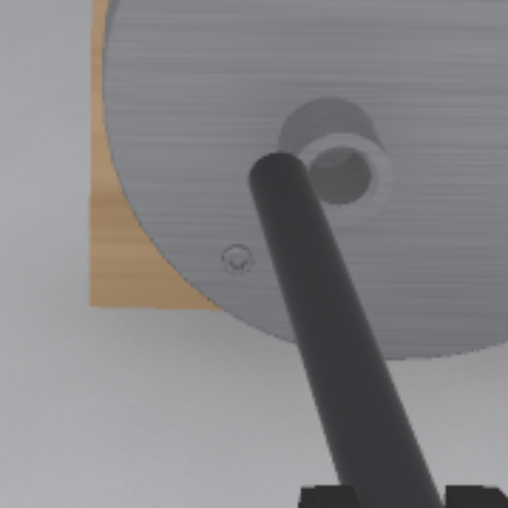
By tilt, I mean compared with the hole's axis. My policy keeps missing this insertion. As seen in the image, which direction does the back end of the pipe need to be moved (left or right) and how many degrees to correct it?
Left, 2.4 degrees
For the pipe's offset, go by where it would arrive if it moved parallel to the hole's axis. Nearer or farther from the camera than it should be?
nearer
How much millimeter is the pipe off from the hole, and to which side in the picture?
7 mm to the left
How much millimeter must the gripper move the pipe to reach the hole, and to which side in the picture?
7 mm to the right
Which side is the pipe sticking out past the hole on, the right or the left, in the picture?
left
